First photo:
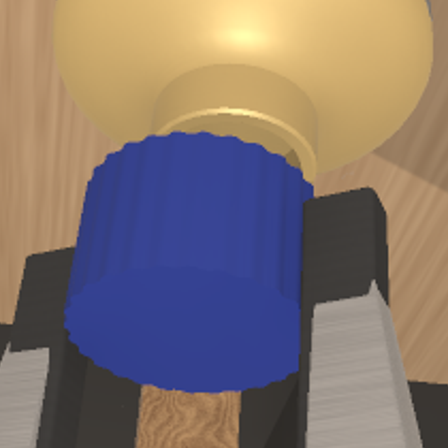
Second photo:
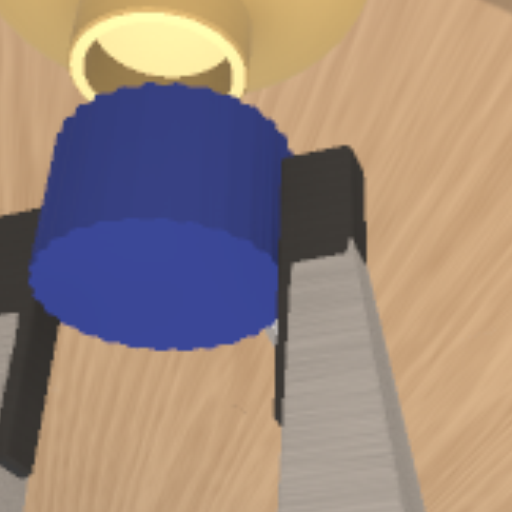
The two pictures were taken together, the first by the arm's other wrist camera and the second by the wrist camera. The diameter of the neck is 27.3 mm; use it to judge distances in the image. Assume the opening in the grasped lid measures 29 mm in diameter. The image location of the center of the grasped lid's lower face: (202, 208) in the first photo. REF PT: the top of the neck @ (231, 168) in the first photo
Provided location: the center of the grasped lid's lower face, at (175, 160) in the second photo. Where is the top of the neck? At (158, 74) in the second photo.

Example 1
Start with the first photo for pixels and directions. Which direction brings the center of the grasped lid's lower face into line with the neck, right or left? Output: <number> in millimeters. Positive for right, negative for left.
3.9
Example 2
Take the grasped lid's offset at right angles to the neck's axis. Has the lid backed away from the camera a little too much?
No
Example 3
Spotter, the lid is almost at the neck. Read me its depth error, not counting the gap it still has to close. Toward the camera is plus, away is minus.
+5.0 mm
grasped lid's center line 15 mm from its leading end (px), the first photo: (193, 294)
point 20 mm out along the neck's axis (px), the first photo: (222, 273)
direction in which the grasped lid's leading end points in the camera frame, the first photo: [0.00, -0.76, 0.64]
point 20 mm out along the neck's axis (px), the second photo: (143, 182)
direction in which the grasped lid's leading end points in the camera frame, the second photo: [0.00, -0.76, 0.64]
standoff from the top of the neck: 12.1 mm
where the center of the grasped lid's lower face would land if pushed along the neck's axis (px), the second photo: (182, 98)
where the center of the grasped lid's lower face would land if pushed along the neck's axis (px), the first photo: (208, 146)
